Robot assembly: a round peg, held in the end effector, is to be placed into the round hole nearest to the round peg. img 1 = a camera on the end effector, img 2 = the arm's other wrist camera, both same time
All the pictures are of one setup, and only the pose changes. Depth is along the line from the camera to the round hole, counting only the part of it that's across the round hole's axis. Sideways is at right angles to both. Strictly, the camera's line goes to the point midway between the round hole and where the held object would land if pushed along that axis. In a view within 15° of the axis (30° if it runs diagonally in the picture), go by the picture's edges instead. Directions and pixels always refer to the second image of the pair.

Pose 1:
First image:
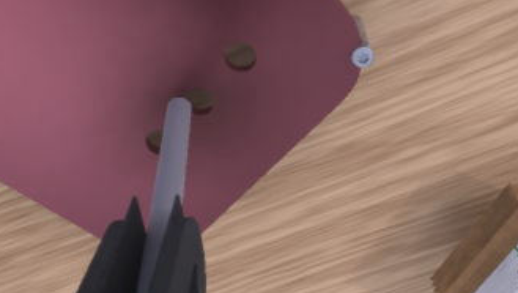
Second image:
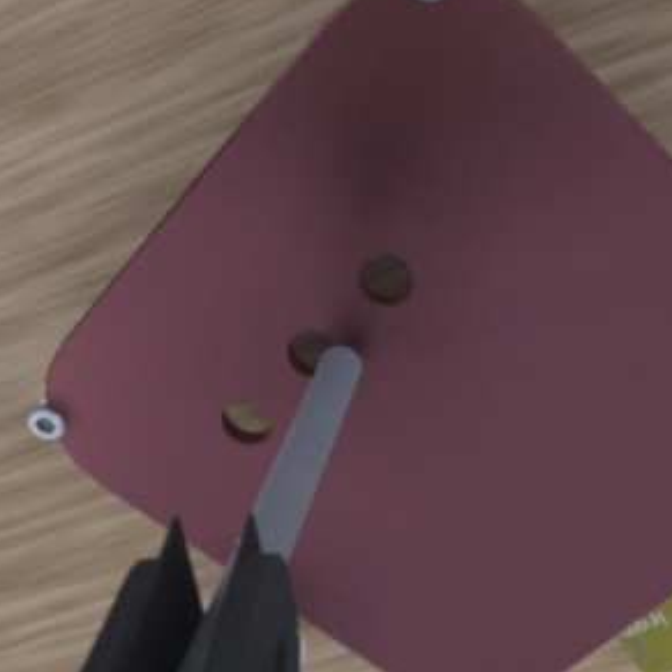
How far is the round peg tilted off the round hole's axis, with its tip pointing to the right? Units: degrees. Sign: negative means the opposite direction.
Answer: 4
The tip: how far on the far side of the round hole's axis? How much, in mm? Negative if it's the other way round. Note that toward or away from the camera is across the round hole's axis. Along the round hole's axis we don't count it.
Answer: -1.6
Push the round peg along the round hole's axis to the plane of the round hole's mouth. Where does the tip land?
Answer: (344, 354)

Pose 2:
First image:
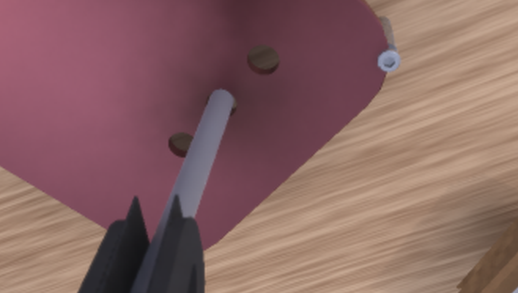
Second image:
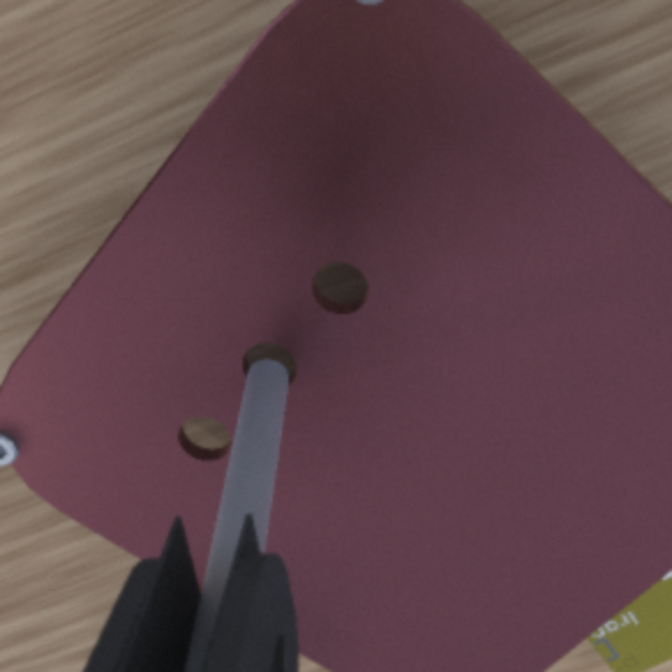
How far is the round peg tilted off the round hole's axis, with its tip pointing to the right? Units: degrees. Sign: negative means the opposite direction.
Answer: -3
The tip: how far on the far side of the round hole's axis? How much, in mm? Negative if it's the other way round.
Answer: 1.6
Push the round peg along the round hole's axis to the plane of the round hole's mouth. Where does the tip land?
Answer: (268, 376)
